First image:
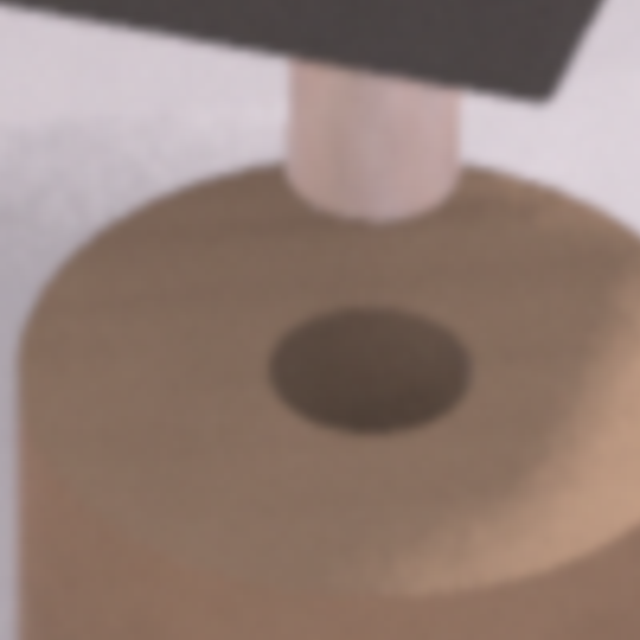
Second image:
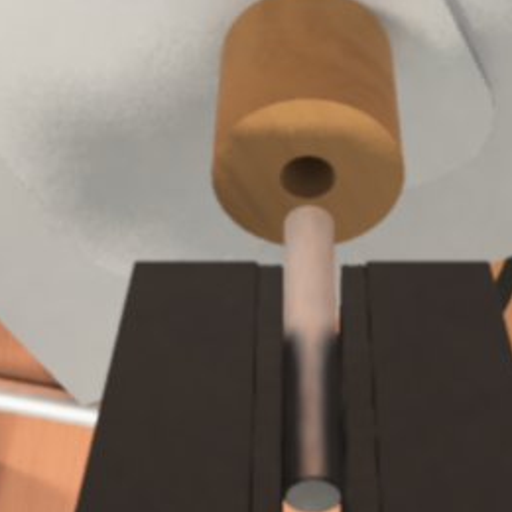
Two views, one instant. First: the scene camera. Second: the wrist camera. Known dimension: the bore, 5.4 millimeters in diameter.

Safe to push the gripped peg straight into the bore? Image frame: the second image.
Yes. It's lined up and straight, so slide it straight in.
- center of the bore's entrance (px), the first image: (370, 370)
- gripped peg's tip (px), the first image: (371, 174)
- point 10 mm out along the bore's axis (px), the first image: (373, 66)
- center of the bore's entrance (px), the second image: (307, 177)
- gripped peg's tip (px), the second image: (309, 222)
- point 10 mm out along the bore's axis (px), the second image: (308, 248)
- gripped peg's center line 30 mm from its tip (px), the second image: (313, 485)
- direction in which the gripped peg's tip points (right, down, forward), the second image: [0.00, -0.63, 0.77]
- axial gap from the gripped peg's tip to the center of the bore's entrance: 6.5 mm
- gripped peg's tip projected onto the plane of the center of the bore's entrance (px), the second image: (308, 177)
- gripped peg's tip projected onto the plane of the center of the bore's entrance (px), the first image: (369, 371)
